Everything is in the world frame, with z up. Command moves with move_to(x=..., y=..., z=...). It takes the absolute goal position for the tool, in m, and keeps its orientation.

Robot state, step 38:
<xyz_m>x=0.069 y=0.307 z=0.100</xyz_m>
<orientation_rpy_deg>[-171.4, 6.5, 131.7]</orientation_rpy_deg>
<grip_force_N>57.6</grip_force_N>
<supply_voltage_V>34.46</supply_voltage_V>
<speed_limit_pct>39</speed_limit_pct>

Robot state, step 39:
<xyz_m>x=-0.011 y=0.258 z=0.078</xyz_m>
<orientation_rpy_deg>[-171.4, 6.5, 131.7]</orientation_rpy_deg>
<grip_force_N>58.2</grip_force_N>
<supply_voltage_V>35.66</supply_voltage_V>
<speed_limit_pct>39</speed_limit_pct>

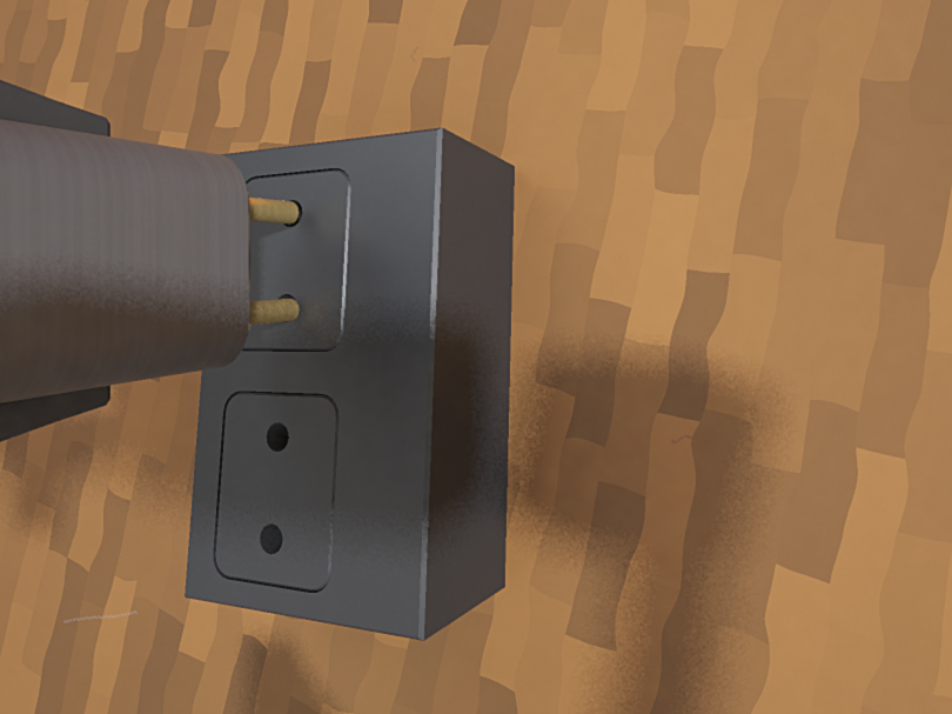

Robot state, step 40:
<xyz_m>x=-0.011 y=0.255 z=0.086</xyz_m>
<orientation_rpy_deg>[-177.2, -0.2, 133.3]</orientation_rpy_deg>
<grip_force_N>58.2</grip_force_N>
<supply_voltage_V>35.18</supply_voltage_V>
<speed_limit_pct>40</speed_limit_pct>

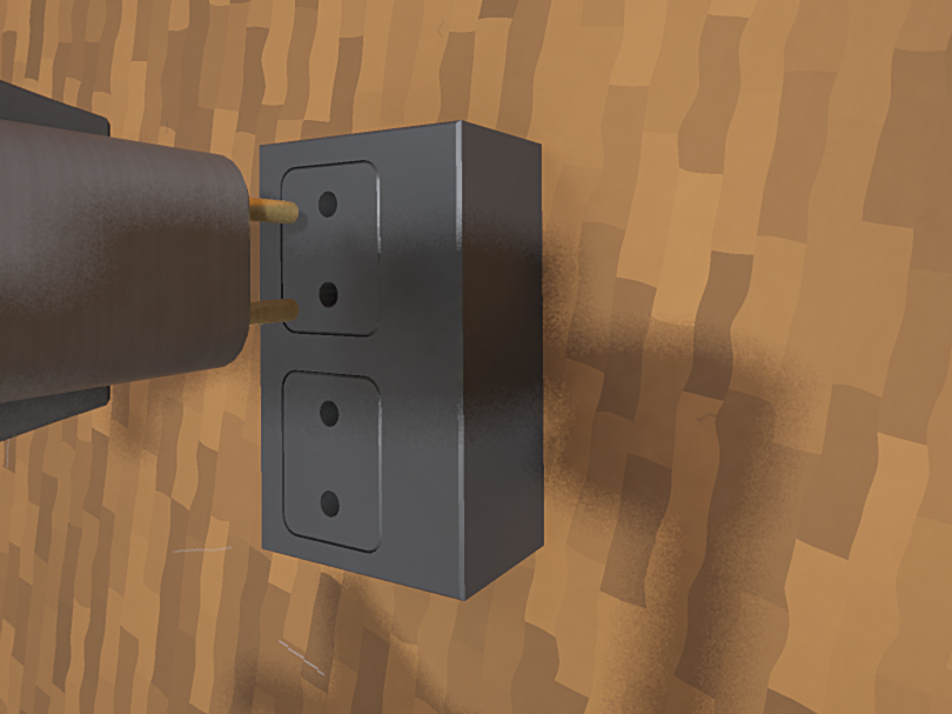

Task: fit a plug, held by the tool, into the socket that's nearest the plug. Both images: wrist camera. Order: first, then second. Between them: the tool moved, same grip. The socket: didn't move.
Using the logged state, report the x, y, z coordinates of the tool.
x=-0.011 y=0.255 z=0.086
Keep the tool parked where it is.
move_to(x=-0.011, y=0.255, z=0.086)
